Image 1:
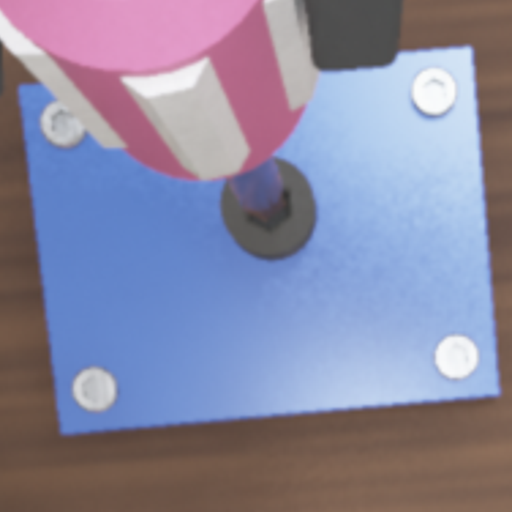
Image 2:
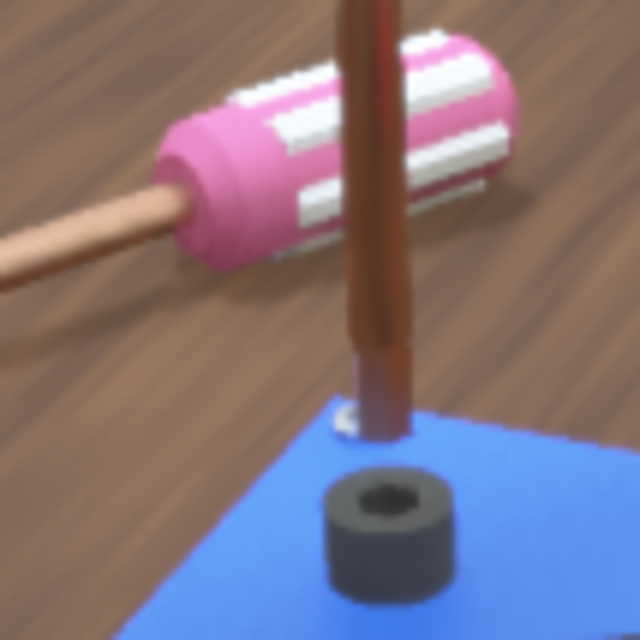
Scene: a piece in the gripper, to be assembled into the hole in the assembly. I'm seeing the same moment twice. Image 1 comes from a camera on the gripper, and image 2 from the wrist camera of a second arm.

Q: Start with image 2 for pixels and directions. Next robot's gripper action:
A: It's lined up and straight, so guide it straight in.
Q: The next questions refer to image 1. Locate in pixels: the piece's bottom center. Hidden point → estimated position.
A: x=263, y=197
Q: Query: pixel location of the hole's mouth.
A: x=267, y=205
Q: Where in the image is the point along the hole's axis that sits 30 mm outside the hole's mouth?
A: x=250, y=166
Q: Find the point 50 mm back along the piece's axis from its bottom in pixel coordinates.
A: x=226, y=119
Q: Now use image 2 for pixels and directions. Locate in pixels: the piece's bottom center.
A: x=384, y=432
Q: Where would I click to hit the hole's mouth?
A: x=388, y=497
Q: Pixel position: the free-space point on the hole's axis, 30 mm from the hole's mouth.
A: x=376, y=196
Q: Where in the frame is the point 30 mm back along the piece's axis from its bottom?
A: x=372, y=123
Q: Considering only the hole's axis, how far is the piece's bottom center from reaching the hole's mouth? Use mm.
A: 7 mm
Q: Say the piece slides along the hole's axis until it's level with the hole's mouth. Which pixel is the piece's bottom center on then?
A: x=387, y=498
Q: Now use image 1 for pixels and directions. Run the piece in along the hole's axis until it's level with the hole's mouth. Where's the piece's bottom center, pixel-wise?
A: x=266, y=205
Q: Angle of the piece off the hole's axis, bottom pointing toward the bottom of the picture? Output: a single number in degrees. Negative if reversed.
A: 0
